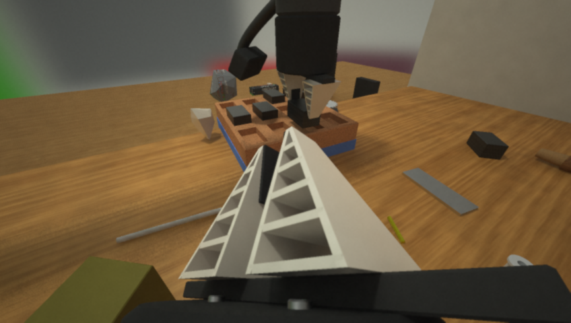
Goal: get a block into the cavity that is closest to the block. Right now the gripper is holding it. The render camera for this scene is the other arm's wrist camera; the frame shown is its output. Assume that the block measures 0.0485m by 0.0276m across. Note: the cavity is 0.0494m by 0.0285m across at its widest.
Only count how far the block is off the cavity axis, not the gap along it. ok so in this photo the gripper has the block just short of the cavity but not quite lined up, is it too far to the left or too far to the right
too far to the left
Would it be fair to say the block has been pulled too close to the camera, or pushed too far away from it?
pulled
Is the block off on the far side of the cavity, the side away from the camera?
No
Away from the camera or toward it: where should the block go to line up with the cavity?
Away from it
